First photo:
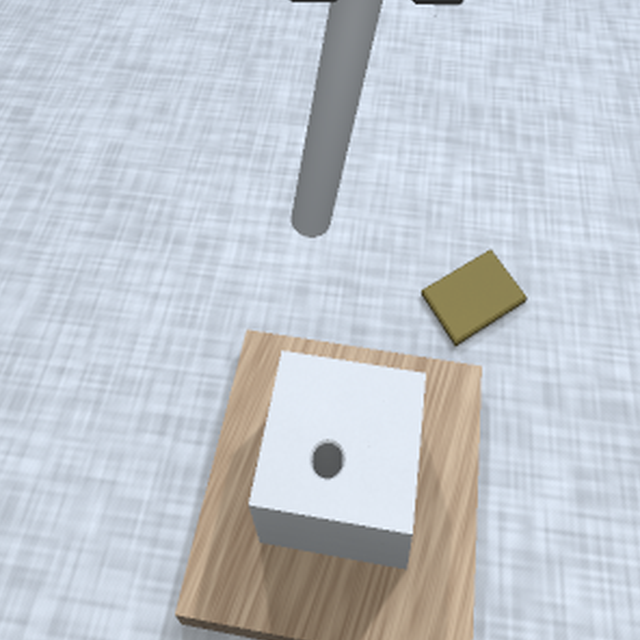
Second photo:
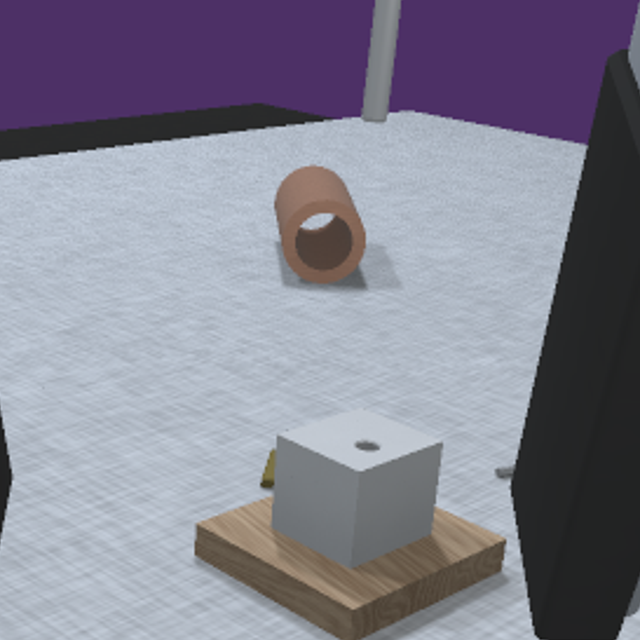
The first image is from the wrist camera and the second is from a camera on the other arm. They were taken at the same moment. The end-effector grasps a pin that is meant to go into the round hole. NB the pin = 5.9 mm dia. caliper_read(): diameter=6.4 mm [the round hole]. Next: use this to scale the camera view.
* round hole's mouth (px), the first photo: [327, 459]
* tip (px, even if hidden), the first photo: [310, 222]
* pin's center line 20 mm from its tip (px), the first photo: [328, 134]
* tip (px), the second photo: [373, 122]
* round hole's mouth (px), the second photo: [368, 445]
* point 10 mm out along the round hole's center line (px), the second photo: [371, 409]
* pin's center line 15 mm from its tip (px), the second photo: [381, 54]
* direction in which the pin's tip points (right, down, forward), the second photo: [-0.09, 0.95, 0.30]
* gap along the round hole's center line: 80 mm
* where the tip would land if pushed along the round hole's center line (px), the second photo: [345, 439]
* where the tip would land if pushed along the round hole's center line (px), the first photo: [325, 422]
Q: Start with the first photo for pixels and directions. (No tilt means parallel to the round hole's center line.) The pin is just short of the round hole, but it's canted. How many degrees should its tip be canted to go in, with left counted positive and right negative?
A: -9°
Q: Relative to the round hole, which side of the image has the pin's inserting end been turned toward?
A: Left
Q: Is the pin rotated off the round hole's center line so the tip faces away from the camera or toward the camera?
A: toward
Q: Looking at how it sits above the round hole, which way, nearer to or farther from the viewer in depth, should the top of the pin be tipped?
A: Toward the viewer
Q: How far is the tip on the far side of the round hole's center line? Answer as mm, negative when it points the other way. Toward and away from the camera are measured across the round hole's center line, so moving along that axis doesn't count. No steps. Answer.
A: 7
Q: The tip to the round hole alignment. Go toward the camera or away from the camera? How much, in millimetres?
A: 7 mm toward
